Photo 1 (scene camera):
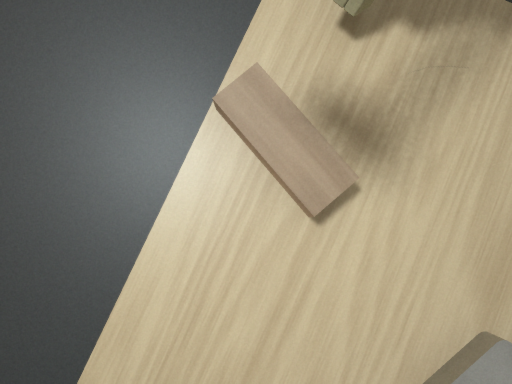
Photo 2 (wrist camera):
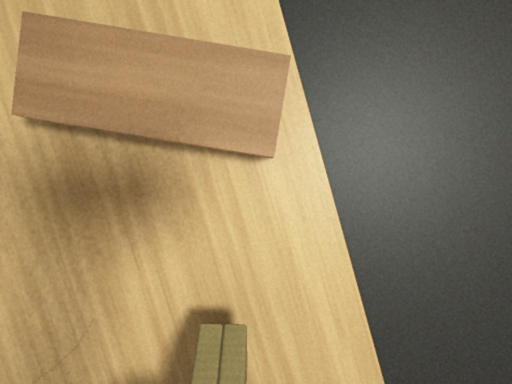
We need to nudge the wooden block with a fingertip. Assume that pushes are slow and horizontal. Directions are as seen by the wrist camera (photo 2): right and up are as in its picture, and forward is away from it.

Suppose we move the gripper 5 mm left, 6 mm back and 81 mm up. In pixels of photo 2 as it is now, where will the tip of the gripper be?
[207, 97]

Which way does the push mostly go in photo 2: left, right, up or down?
up

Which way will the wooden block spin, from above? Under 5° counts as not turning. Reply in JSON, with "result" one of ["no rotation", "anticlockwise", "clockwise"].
{"result": "anticlockwise"}
